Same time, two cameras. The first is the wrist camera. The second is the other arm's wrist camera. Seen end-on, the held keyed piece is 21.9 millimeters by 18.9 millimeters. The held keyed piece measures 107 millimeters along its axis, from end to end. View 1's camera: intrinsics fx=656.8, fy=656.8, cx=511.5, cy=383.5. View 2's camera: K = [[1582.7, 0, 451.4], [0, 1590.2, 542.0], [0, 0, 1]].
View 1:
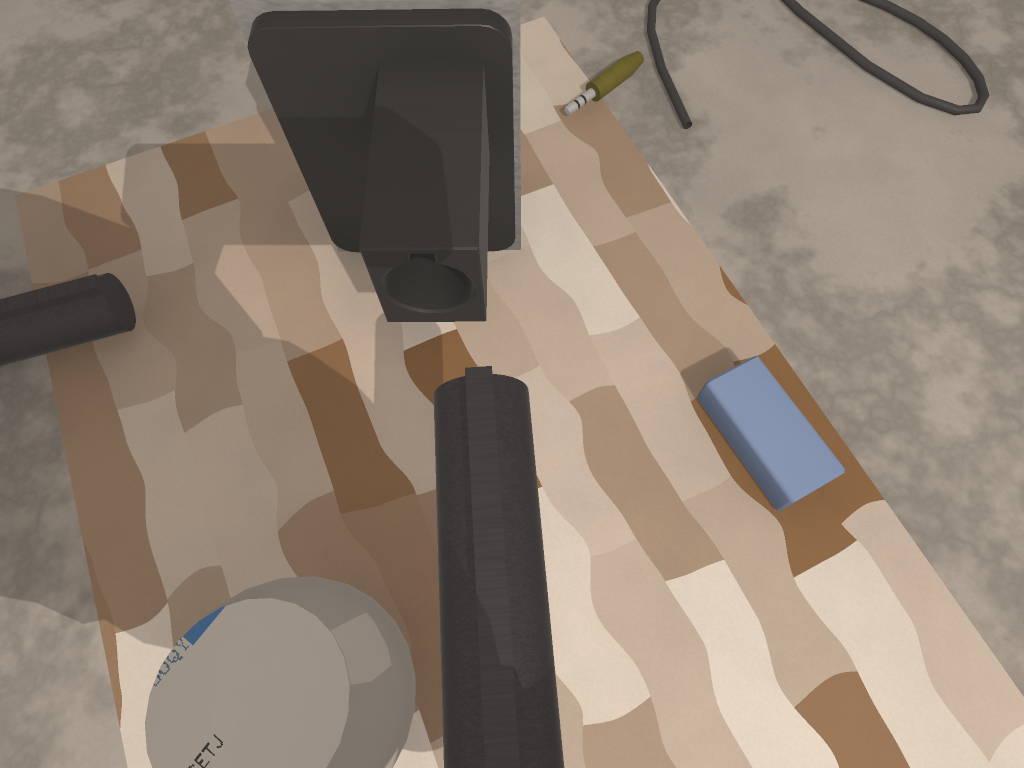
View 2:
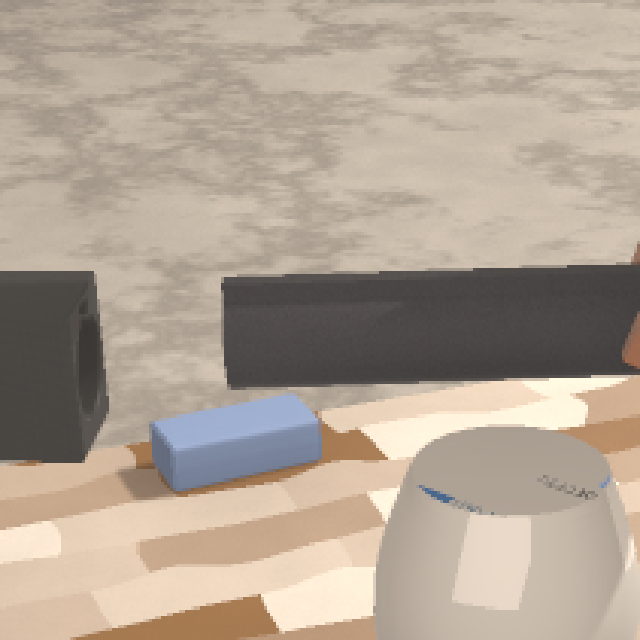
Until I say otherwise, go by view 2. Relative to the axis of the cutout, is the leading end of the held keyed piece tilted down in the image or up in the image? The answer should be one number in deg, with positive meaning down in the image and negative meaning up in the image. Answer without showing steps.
3

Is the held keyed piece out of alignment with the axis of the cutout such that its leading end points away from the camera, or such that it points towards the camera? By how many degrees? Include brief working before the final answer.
If it were straight, the held keyed piece would be seen about 81° from end-on
It's seen about 85° from end-on
Its back end leans 85 - 81 = 4° away from the camera, so its leading end points towards the camera
So: towards, 4°

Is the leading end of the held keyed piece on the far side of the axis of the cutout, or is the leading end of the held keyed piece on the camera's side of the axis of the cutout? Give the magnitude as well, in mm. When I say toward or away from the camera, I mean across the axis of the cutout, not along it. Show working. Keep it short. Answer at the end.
View 2: leading end at [227, 341], cutout at [90, 366]
View 1: leading end at [481, 394], cutout at [428, 289]
Let g be the gap along the axis, d the offset away from view 2's camera, and s the offset downward in view 2
s ≈ -5.2 mm
In view 2 it looks 26.6 mm out along the axis: 0.97 g + 0.24 d = 26.6
In view 1 it looks 11.6 mm across the axis (right is positive): 0.97 d - 0.24 s = 11.6
Solving: g = 24.8 mm, d = 10.7 mm
So: far side, 10.7 mm
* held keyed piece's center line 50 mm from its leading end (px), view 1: [498, 668]
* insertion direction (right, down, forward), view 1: [0.00, -0.92, 0.40]
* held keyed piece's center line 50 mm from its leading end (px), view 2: [480, 333]
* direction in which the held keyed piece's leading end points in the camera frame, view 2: [-1.00, 0.04, -0.04]
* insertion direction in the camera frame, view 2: [-1.00, -0.02, 0.01]
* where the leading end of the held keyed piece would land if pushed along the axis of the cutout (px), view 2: [103, 339]
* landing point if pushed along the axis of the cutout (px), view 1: [483, 287]

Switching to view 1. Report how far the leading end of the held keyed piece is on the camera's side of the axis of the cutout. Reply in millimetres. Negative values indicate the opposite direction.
2.0

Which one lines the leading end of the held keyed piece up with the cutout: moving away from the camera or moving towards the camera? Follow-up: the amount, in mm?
away, 2.0 mm
